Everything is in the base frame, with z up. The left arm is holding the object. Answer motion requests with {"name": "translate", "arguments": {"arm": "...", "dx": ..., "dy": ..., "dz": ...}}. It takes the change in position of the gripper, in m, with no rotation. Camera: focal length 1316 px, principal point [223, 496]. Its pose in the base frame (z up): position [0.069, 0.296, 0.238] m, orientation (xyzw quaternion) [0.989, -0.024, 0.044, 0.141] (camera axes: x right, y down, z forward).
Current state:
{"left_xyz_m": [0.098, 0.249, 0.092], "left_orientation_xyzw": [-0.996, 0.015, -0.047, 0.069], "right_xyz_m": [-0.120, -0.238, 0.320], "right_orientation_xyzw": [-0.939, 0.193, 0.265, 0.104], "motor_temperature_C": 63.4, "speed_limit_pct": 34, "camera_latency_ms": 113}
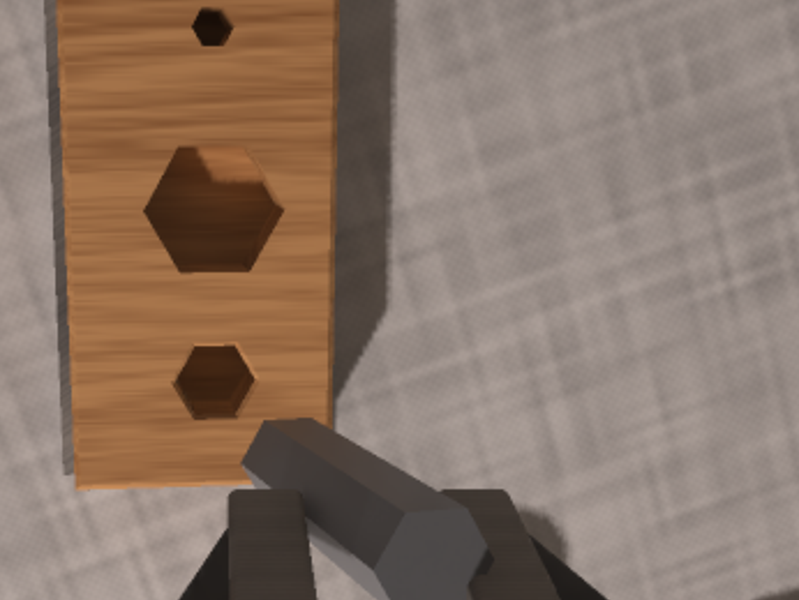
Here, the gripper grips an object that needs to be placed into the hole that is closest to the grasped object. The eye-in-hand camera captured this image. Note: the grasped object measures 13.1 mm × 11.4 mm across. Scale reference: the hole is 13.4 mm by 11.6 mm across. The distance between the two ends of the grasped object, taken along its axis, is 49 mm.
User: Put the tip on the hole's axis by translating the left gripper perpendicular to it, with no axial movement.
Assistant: {"name": "translate", "arguments": {"arm": "left", "dx": -0.006, "dy": 0.003, "dz": 0.000}}
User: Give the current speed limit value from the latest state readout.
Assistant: 34%
